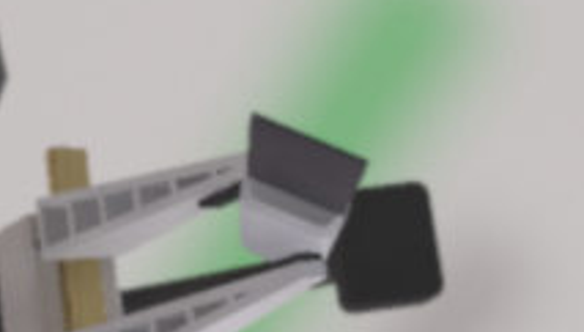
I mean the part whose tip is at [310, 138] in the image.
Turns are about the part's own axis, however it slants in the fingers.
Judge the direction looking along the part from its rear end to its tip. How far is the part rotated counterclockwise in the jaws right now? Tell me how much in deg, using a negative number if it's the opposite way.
31
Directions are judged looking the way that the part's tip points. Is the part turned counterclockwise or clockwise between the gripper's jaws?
counterclockwise
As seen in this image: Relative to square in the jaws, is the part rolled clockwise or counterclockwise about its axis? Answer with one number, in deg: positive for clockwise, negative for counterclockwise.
31
